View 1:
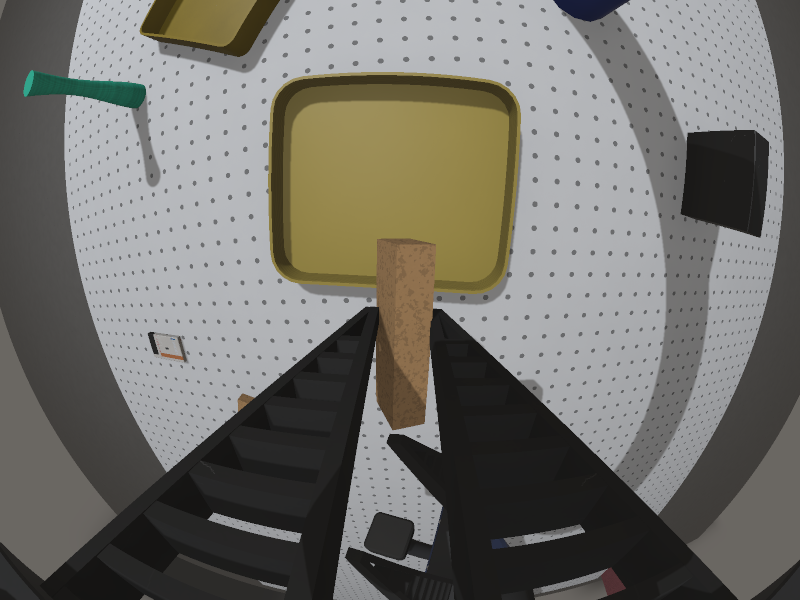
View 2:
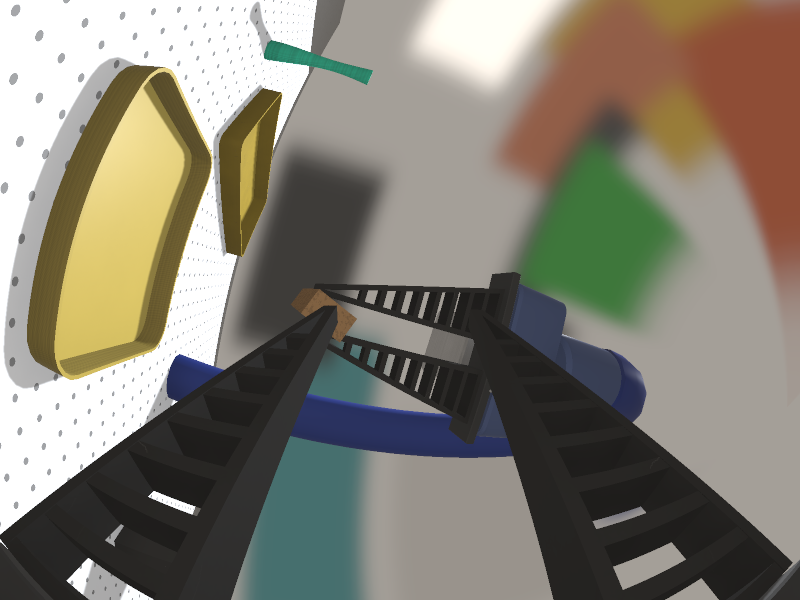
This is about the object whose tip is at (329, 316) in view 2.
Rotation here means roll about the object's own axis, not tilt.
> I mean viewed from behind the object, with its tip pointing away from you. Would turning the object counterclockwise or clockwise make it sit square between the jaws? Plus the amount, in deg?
Clockwise, 21°
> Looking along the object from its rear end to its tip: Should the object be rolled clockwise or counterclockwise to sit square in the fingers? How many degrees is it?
Clockwise, 21°
